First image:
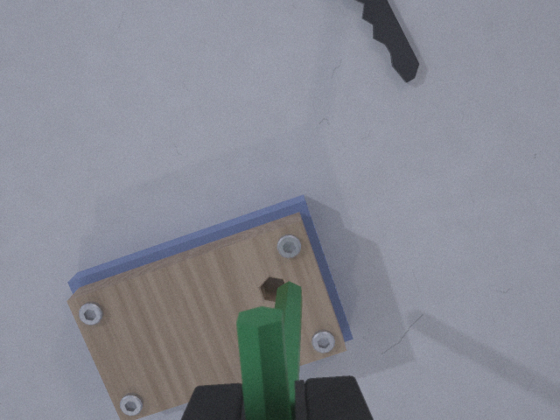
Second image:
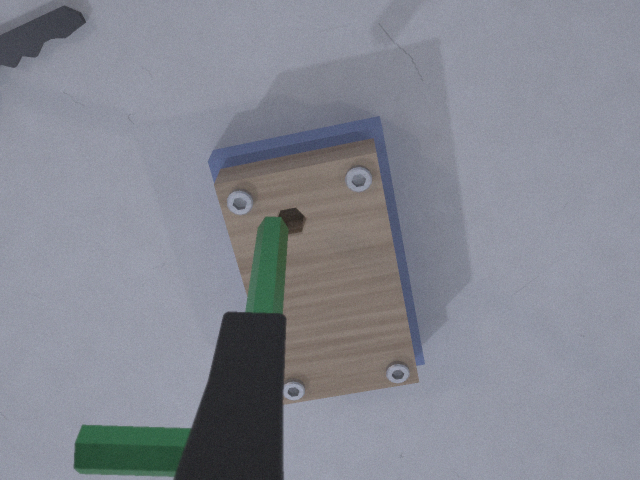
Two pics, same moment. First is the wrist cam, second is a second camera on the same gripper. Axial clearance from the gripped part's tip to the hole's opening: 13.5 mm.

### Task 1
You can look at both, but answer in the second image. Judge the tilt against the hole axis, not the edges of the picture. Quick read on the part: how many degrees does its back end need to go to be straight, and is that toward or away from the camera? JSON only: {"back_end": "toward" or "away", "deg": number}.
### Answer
{"back_end": "toward", "deg": 4}

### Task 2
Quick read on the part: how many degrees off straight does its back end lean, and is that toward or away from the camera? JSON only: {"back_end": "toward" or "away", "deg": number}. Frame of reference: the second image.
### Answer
{"back_end": "away", "deg": 4}

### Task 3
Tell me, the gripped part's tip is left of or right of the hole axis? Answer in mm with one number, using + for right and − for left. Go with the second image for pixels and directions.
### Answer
-4.1

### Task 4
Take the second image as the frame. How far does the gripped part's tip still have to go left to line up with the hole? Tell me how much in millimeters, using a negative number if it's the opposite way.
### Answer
-4.1

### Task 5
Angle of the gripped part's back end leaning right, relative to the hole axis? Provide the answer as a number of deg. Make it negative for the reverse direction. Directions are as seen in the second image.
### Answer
2

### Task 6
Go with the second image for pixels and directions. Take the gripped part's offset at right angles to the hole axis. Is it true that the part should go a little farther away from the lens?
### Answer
Yes

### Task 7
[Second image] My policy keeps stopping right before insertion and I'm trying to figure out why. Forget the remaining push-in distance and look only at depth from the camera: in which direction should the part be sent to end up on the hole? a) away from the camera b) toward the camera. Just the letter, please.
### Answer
a

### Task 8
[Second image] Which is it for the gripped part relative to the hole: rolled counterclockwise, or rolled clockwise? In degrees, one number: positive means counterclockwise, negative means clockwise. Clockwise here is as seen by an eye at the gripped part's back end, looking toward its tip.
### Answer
-15
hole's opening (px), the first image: [274, 290]
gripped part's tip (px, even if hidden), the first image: [289, 293]
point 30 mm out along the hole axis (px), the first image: [274, 333]
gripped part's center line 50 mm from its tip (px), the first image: [280, 395]
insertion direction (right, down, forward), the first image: [-0.01, -0.22, 0.98]
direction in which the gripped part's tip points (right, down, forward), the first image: [0.05, -0.24, 0.97]
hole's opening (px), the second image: [291, 221]
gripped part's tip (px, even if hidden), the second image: [273, 227]
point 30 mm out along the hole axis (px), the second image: [284, 278]
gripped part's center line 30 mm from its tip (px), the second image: [265, 299]
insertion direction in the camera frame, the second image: [0.01, -0.44, 0.90]
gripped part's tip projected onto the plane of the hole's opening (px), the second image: [276, 205]
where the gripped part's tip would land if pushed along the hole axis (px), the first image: [288, 276]
